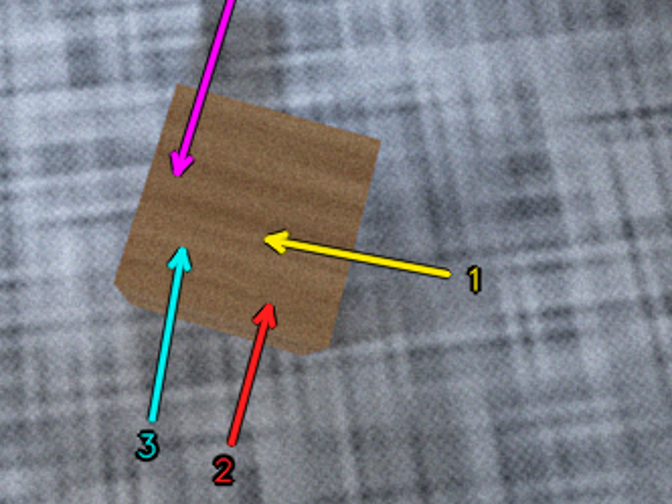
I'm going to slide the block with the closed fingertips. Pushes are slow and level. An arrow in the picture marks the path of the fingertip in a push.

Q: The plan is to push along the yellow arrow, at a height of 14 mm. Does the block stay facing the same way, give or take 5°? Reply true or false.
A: true
